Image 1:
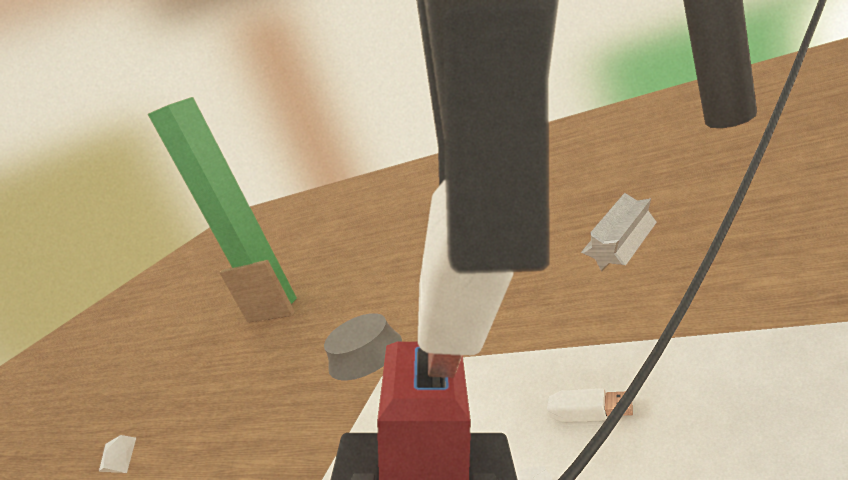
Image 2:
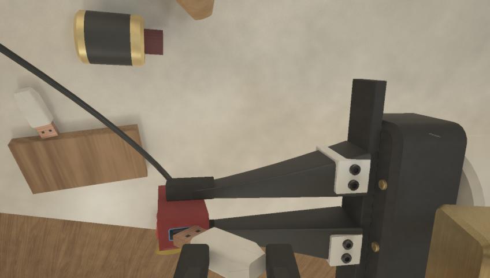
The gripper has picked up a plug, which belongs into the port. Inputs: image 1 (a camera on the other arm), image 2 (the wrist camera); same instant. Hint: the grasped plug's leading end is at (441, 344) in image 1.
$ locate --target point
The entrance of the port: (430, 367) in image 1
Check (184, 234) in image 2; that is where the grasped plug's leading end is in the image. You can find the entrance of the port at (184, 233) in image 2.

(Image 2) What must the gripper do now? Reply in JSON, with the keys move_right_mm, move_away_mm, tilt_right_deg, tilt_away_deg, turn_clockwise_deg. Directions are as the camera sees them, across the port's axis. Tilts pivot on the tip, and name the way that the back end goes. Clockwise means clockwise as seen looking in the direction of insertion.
{"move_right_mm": -0.1, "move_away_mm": 1.8, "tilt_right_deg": -35, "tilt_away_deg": 2, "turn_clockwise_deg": 0}
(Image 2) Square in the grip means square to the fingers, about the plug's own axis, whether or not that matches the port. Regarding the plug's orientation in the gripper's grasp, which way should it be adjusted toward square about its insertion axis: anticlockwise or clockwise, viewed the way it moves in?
Clockwise
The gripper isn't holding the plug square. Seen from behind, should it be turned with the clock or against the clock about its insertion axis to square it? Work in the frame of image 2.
It should be turned with the clock.
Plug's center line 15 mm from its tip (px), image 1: (452, 304)
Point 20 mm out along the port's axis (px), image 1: (431, 263)
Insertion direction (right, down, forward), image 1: [0.00, 0.94, 0.35]
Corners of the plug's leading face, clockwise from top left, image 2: (172, 235), (195, 224), (195, 234), (173, 245)
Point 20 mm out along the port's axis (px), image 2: (187, 260)
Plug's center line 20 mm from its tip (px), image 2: (217, 249)
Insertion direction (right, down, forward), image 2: [-0.26, -0.23, 0.94]
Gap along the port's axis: 0.0045 m
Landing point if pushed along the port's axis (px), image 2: (183, 229)
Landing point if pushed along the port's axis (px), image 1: (441, 366)
